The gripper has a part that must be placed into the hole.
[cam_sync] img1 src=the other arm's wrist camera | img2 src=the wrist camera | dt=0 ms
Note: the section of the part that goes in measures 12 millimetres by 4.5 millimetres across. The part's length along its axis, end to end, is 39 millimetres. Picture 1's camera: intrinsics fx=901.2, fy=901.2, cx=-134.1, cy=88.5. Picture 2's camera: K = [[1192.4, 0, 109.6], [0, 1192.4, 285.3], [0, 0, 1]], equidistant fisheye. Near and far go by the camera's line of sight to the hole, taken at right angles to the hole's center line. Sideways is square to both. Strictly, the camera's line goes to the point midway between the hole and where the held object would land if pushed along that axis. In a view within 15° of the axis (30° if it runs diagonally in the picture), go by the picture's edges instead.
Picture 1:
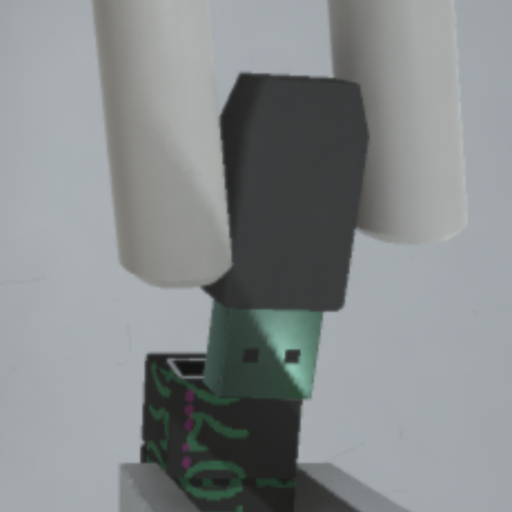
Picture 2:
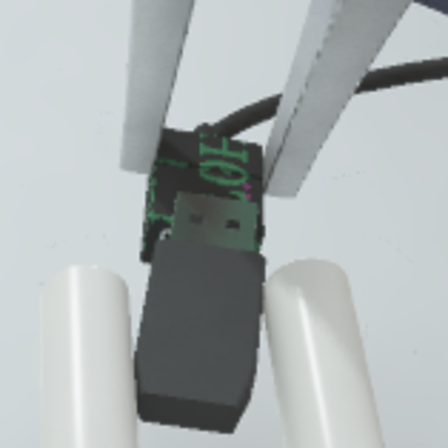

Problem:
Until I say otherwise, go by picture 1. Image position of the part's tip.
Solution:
[256, 391]

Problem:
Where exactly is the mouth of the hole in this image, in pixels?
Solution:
[221, 368]

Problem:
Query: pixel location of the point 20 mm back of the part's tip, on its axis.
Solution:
[277, 236]

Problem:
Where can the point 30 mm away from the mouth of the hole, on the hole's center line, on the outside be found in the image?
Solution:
[235, 154]

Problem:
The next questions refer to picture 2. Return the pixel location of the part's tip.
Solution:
[216, 207]

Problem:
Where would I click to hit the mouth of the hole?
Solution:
[201, 249]

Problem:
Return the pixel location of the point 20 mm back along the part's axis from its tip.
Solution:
[203, 303]

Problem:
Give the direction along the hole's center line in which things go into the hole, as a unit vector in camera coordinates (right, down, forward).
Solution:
[0.08, -0.70, 0.71]

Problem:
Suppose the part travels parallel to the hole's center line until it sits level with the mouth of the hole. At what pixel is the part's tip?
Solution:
[216, 197]

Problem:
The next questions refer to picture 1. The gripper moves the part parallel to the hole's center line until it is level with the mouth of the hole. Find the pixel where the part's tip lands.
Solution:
[254, 409]

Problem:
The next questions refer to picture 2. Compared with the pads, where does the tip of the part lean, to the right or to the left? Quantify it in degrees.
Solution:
11° right

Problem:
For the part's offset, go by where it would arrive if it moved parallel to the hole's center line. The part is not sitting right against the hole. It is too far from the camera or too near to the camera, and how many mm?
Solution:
Too near to the camera, by 10.7 mm.

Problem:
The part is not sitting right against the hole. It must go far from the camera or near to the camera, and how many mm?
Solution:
Far from the camera, by 10.7 mm.

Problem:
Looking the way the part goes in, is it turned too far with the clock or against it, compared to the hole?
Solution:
Against it

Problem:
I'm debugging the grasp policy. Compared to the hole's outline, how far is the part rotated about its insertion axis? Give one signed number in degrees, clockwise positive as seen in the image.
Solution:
-5°

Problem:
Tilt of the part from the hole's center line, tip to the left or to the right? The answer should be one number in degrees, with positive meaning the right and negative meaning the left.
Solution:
4

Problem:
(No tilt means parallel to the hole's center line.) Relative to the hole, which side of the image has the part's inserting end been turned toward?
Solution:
Right

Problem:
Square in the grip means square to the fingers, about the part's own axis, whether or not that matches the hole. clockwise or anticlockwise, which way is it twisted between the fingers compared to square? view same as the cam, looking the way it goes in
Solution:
clockwise
